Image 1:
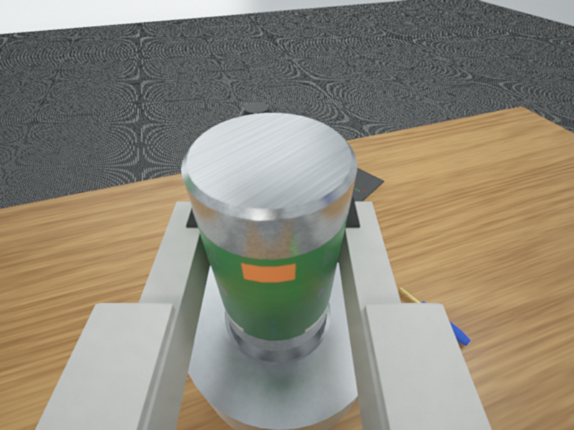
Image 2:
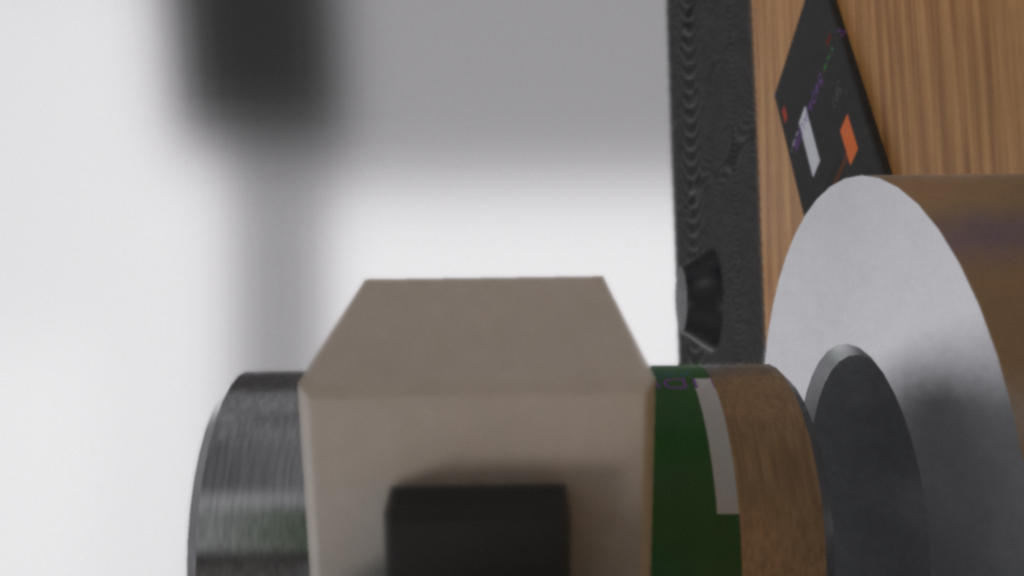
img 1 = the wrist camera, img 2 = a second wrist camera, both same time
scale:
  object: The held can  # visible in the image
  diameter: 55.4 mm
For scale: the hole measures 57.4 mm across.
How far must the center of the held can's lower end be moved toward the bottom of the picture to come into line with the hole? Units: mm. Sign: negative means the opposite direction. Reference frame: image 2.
-1
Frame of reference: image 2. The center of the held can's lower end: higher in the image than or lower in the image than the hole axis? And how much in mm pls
1 mm lower
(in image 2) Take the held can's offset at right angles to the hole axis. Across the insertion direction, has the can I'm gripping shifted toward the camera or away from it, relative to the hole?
It has shifted toward the camera.
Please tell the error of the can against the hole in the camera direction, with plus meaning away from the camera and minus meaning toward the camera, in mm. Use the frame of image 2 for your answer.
-1 mm
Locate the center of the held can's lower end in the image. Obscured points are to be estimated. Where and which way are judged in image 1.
[277, 299]
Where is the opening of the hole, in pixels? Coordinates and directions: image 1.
[277, 308]
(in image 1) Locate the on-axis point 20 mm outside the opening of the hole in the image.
[277, 291]
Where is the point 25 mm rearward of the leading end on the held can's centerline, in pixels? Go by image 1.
[275, 274]
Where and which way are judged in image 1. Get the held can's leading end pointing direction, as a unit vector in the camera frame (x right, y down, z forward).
[0.00, 0.69, 0.72]
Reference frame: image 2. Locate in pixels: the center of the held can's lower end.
[783, 521]
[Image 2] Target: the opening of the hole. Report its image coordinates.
[851, 517]
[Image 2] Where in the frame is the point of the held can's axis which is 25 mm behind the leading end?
[641, 523]
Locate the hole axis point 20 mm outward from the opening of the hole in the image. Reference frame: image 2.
[738, 519]
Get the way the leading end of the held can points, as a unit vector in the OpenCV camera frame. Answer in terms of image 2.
[1.00, -0.01, 0.01]
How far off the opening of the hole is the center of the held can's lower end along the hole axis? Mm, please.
12 mm
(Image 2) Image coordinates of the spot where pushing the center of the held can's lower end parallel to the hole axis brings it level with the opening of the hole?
[853, 520]
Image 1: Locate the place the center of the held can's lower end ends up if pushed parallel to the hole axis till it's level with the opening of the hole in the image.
[277, 310]
